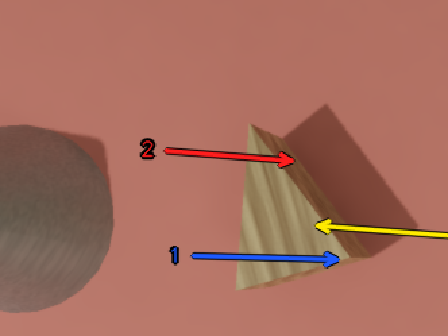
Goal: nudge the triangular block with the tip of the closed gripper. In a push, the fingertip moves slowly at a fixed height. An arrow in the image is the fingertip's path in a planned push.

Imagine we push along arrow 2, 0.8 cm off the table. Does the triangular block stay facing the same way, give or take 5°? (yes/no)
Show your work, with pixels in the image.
The push goes from (166, 150) to (291, 160).
In the image, it goes mostly right.
The center of mass is at (294, 225). Projected to the push's height, it's at (299, 226).
The push's line passes above the center of mass.
Pushing right, above the center of mass, turns it clockwise.
Answer: no
